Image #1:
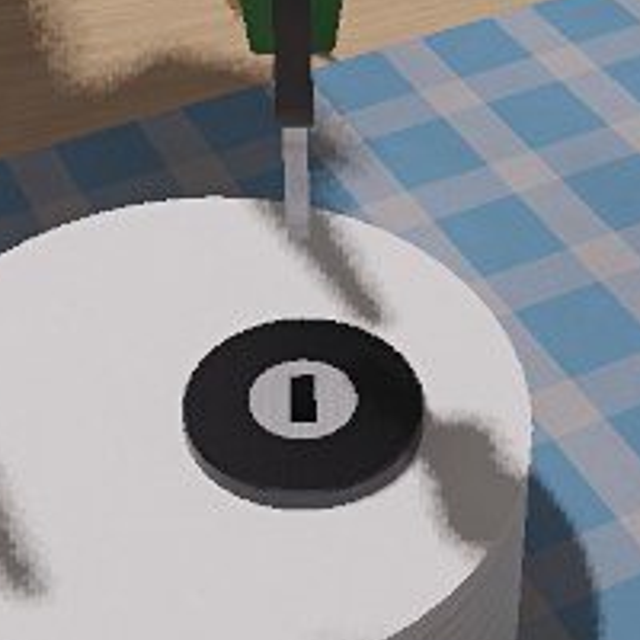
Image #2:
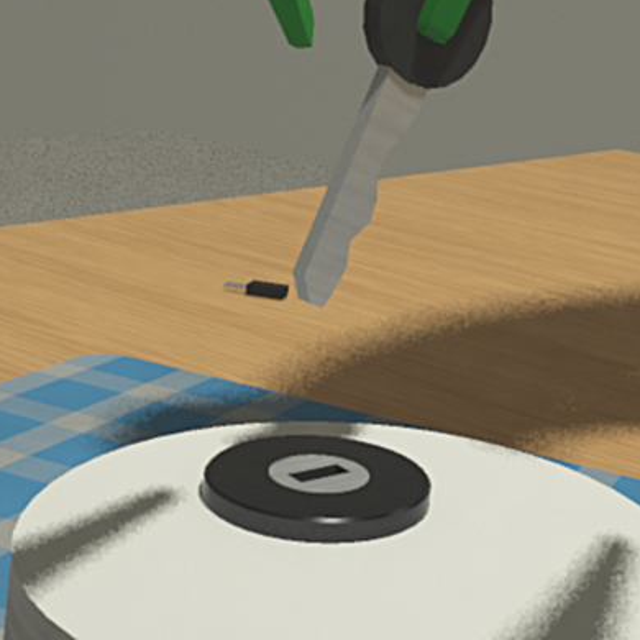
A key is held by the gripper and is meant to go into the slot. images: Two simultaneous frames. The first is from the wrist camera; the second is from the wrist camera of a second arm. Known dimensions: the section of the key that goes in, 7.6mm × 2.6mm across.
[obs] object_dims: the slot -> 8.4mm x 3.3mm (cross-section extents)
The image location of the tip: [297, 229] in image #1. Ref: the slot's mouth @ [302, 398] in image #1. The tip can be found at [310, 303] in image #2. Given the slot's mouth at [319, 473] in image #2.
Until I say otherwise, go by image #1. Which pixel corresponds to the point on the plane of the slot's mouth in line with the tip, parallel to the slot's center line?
[302, 373]
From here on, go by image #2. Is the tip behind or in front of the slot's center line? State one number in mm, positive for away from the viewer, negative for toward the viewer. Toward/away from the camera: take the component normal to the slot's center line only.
-2.7
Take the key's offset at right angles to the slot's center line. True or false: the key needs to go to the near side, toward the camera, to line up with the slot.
False
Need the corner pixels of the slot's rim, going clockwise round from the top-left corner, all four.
[286, 474], [336, 464], [351, 472], [301, 483]
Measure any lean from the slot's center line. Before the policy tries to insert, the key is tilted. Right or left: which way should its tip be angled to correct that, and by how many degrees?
Right, 17 degrees
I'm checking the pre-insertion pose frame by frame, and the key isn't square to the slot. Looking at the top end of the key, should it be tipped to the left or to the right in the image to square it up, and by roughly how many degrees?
To the left, about 17°
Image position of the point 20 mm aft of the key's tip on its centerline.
[367, 164]
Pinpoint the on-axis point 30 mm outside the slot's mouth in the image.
[341, 257]
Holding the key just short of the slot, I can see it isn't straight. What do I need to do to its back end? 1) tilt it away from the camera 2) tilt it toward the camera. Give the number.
2
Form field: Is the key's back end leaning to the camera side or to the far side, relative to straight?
The back end leans 14° to the far side.
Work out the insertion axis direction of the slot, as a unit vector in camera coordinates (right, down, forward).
[-0.11, 0.99, 0.06]
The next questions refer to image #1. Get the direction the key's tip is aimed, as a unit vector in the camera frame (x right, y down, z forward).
[0.03, 0.56, 0.82]
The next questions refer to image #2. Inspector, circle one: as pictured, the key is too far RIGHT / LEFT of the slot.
Left
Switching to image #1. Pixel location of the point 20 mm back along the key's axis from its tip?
[295, 142]
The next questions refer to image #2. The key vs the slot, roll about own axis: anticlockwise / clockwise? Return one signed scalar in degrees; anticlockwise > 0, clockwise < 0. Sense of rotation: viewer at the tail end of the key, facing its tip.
1
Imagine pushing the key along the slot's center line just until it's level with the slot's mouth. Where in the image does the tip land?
[292, 479]
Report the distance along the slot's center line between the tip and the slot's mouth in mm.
24.1 mm
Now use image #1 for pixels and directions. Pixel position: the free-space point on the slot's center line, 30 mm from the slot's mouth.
[296, 215]
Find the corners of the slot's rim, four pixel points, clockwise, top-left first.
[289, 375], [315, 375], [316, 423], [289, 423]
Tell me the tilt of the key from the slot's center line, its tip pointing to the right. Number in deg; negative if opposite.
0
